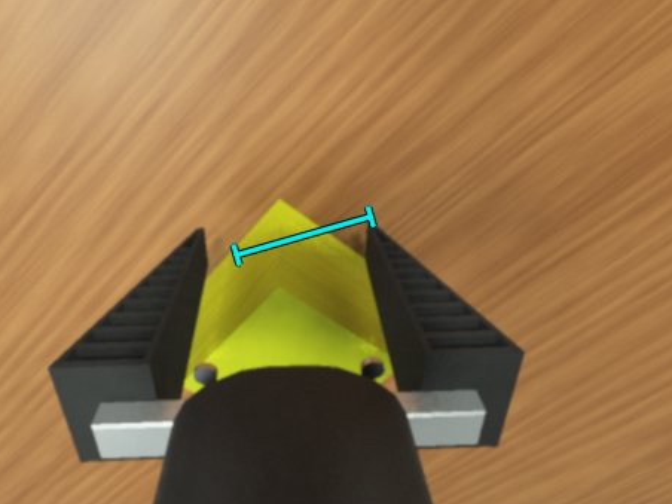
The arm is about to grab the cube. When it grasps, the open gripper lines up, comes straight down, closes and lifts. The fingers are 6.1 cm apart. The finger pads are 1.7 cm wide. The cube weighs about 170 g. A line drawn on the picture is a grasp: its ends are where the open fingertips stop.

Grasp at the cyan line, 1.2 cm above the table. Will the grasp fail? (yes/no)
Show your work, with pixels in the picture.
Open fingertips: (236, 255) and (370, 216)
Way in: a finger hits the cube at (225, 340).
Answer: yes
